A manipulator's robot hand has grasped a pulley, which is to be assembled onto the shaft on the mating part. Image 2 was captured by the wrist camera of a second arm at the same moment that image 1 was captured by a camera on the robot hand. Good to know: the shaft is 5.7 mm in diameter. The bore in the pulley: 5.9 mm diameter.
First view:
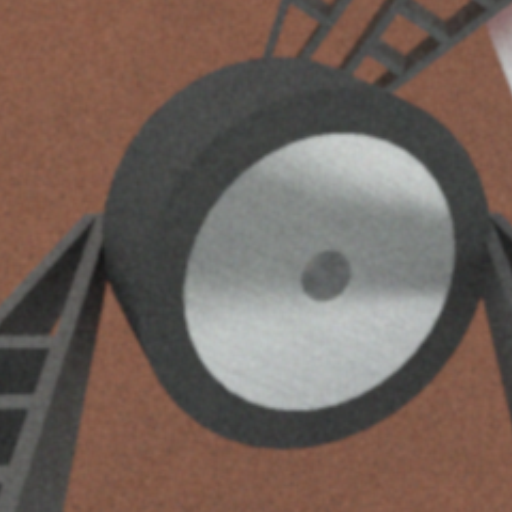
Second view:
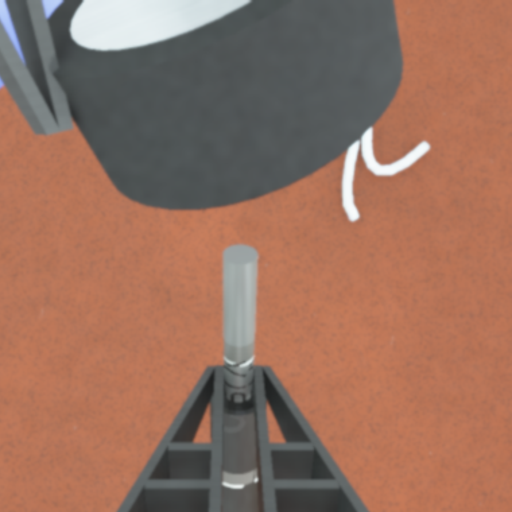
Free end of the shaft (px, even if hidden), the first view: (266, 181)
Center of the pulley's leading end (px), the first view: (266, 219)
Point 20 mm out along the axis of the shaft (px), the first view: (265, 219)
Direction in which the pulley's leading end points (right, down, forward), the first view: [-0.36, -0.25, 0.90]
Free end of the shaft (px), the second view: (240, 254)
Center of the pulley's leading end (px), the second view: (246, 108)
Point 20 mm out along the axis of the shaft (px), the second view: (241, 136)
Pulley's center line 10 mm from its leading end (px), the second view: (219, 38)
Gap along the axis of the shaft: 24.4 mm
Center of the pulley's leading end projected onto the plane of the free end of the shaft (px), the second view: (243, 258)
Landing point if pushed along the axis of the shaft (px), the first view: (267, 173)
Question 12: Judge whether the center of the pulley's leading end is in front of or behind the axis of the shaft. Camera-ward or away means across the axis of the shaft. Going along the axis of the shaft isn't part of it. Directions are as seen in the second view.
In front
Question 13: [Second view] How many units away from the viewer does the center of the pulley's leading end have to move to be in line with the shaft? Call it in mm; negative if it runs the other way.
1.1
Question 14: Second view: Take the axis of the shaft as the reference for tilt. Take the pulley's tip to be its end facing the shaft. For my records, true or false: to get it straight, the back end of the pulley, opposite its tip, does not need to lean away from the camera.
False
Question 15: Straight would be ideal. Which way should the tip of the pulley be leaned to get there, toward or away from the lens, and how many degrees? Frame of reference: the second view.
Toward the lens, 9°
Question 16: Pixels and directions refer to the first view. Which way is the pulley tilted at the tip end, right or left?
Left
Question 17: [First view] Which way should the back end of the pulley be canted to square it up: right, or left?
It should be canted left.
